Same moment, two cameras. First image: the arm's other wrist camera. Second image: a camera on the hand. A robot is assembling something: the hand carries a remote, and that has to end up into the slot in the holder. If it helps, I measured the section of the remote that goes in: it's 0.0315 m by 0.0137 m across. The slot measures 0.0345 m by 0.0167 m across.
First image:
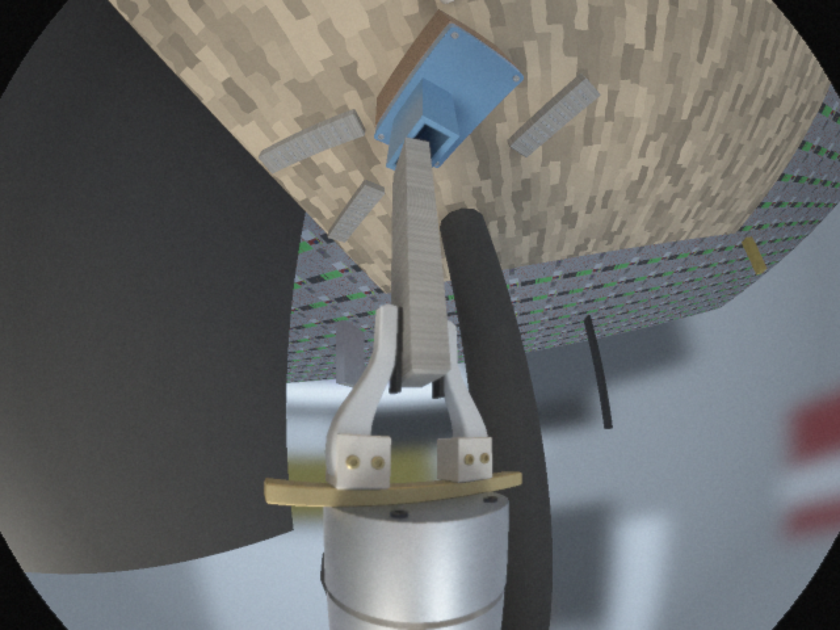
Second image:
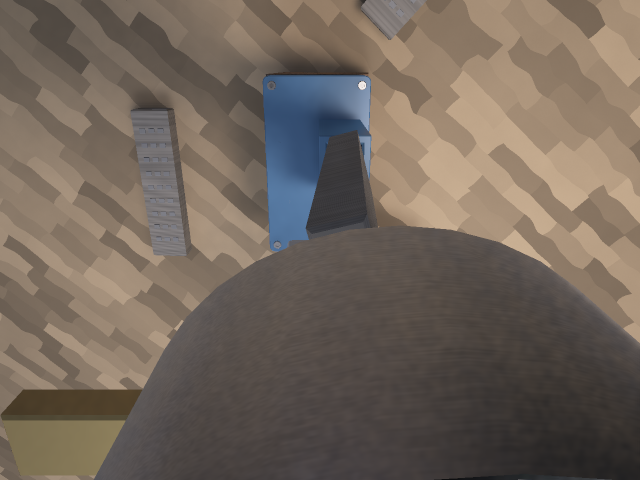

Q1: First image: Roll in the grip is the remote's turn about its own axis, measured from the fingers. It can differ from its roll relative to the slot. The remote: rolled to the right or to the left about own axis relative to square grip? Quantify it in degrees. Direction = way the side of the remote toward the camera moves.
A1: left, 15°
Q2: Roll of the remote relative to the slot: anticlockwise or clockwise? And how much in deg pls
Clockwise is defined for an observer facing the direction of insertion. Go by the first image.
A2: anticlockwise, 15°
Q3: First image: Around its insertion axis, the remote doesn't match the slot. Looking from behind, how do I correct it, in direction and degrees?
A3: Clockwise by 15°
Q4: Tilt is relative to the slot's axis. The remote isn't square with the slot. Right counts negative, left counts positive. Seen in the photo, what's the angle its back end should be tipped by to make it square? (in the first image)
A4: 3°
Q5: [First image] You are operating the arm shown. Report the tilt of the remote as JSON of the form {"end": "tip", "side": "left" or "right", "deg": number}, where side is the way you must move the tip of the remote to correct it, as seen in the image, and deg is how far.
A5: {"end": "tip", "side": "right", "deg": 3}
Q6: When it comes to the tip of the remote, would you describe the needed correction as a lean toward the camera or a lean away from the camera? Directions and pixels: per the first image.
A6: Away
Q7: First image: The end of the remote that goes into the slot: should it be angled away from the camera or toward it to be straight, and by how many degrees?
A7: Away from the camera, 2°
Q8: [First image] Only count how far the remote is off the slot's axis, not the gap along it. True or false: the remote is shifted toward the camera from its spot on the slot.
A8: False
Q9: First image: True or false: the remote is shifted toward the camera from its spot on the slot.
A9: False
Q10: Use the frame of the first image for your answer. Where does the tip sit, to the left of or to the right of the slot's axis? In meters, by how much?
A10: left, 0.0065 m
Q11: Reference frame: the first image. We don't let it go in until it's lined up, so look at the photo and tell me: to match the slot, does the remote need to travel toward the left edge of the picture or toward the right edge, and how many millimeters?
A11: Toward the right edge, 6.5 mm
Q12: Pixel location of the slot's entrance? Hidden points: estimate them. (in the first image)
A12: (421, 151)
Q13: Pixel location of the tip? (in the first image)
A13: (409, 158)
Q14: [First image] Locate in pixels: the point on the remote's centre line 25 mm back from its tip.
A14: (410, 184)
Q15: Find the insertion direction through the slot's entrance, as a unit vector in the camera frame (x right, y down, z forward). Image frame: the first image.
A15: [0.01, -0.91, 0.42]
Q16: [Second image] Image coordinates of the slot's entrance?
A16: (344, 179)
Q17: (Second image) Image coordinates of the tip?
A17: (351, 164)
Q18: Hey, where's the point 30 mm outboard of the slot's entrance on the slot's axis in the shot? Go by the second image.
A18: (347, 196)
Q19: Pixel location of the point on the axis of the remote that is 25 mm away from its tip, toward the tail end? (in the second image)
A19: (351, 176)
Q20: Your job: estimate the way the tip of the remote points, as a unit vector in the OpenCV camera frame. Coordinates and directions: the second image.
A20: [0.06, -0.37, 0.93]
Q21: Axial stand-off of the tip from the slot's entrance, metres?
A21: 0.0007 m
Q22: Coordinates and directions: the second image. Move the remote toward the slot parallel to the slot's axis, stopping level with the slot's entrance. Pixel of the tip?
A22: (350, 164)
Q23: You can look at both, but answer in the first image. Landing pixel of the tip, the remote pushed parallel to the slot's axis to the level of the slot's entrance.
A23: (409, 158)
